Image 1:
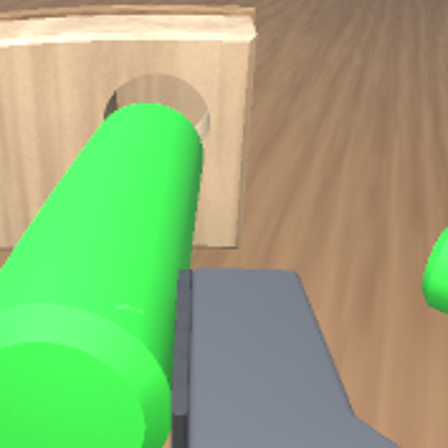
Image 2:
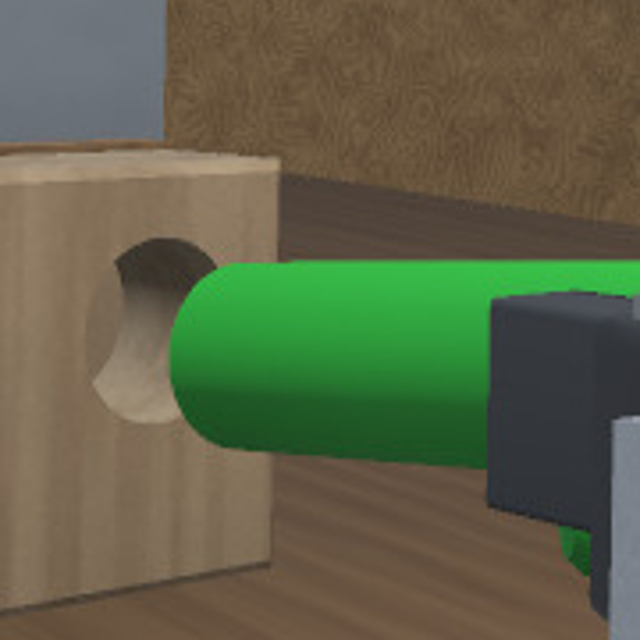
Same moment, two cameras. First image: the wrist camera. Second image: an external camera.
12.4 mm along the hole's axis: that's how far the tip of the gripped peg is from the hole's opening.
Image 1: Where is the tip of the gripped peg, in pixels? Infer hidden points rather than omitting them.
(147, 153)
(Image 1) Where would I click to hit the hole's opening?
(156, 123)
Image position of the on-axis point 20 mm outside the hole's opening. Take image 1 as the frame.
(147, 164)
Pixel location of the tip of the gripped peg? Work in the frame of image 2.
(231, 355)
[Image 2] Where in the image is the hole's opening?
(160, 330)
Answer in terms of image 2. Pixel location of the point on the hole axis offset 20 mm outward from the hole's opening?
(285, 350)
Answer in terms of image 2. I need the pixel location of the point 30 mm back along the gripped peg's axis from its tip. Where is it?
(429, 362)
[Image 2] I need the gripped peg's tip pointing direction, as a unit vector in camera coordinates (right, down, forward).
[-0.70, 0.09, 0.71]
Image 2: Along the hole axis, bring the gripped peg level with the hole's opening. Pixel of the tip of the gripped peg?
(155, 342)
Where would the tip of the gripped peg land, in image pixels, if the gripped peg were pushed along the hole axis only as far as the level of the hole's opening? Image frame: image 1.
(153, 129)
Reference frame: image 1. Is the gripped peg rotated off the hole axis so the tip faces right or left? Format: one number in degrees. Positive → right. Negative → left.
3
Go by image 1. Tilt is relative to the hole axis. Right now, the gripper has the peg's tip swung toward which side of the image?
Right
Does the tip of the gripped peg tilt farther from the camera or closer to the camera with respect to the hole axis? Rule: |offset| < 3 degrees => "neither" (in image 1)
farther
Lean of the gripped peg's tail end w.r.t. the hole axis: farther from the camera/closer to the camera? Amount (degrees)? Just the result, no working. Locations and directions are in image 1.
closer, 4 degrees
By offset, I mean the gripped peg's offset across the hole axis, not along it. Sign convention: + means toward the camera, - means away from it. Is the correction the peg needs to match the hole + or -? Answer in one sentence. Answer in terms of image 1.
The correction is +.
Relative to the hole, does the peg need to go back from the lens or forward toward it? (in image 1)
Forward toward the lens, 1.3 mm.
